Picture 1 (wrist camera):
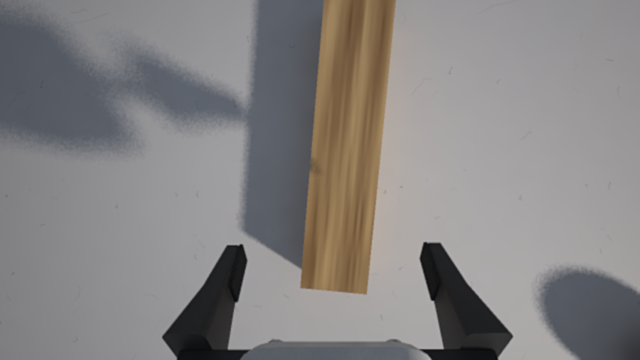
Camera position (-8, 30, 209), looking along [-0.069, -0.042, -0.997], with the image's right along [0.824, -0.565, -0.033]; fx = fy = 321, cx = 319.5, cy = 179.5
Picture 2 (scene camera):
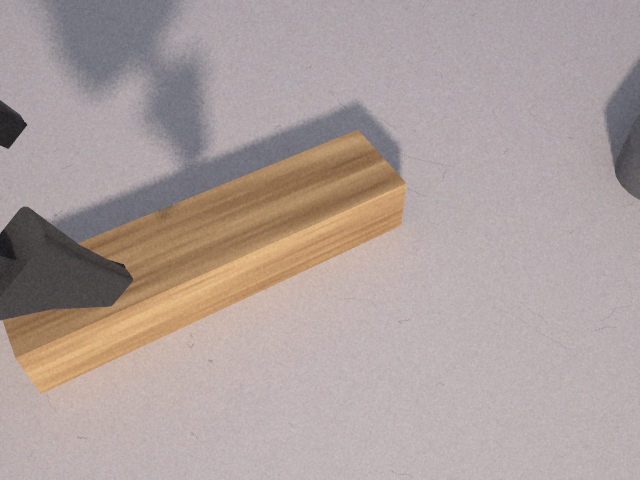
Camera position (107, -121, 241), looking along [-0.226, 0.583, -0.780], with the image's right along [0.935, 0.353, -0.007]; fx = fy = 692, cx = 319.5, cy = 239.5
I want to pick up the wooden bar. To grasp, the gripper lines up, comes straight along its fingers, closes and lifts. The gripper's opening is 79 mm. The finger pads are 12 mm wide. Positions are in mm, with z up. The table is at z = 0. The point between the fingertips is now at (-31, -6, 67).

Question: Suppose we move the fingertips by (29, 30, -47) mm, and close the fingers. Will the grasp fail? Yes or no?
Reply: No

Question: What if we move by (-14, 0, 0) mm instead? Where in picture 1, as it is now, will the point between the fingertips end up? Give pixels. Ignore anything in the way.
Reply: (306, 268)

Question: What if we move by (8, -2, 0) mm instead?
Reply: (348, 244)

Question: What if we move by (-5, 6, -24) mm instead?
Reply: (317, 233)

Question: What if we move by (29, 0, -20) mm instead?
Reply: (379, 208)

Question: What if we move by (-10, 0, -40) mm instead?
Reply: (317, 240)

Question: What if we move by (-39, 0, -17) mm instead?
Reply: (268, 283)

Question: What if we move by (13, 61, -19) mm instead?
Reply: (284, 125)
